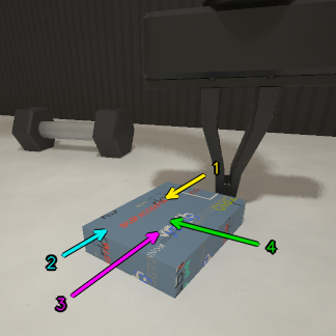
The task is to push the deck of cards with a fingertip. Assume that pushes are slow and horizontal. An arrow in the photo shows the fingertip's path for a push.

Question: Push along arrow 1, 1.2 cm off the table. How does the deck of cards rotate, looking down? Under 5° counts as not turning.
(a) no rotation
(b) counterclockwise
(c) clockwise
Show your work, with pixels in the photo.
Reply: The push goes from [203, 175] to [167, 197].
In the photo, it goes mostly left.
The center of mass is at [170, 224].
The push's line passes above the center of mass.
Pushing left, above the center of mass, turns it counterclockwise.
Answer: b
